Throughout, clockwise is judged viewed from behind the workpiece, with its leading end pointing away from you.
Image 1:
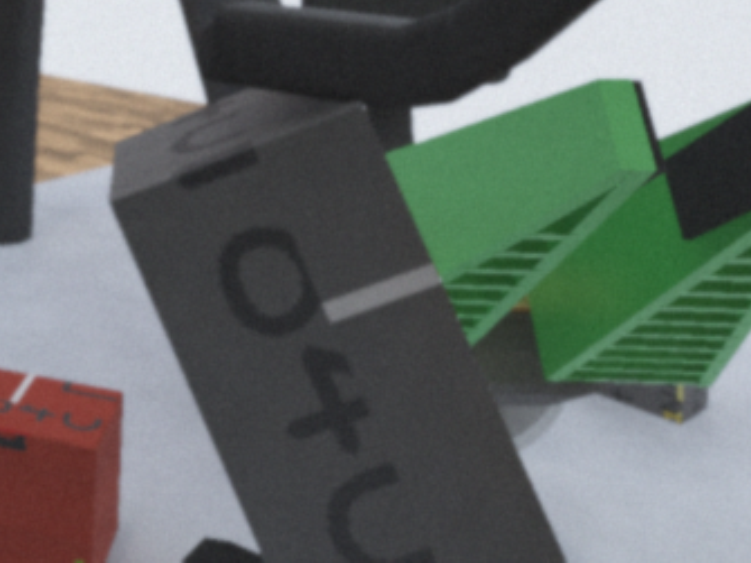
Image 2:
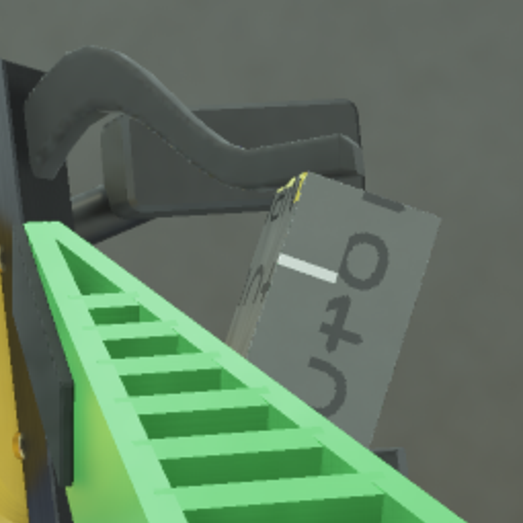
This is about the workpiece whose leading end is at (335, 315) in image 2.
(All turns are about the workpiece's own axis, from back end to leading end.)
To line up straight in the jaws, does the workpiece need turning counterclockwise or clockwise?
clockwise

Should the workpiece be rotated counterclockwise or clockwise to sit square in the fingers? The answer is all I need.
clockwise
